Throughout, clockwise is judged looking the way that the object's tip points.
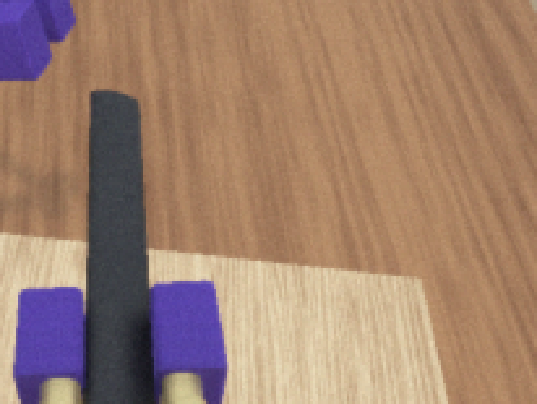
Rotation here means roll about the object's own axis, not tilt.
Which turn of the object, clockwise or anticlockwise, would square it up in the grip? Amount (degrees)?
anticlockwise, 19°
